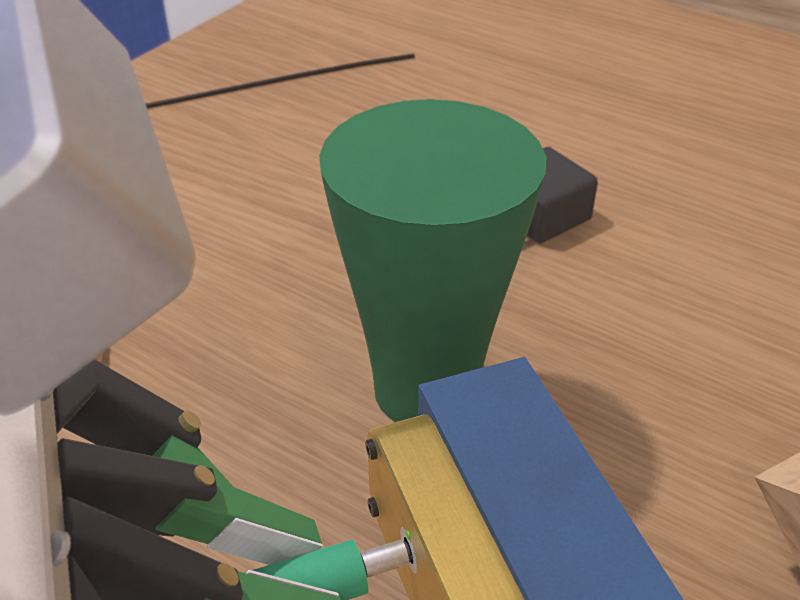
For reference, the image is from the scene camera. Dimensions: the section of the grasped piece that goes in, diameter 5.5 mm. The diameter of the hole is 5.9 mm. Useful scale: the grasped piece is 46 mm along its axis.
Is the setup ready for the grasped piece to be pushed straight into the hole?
Yes. It's lined up and straight, so slide it straight in.
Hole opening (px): [408, 550]
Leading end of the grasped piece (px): [408, 550]
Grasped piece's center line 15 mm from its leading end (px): [341, 572]
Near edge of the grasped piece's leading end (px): [409, 550]
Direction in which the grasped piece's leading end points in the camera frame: [0.94, -0.23, 0.26]
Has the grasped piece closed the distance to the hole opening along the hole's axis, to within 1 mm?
Yes
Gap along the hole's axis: 0.2 mm
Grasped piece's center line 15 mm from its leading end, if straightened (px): [341, 571]
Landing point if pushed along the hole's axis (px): [408, 550]
